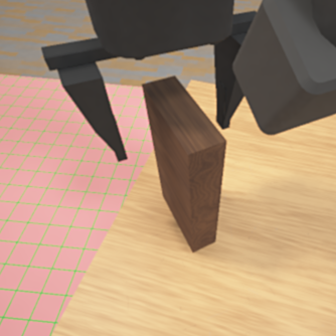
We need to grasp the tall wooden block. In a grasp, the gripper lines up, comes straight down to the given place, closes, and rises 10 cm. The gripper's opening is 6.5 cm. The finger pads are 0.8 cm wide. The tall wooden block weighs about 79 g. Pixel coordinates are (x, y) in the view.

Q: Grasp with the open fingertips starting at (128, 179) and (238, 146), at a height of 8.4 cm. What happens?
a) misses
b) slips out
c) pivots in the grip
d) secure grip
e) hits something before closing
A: d
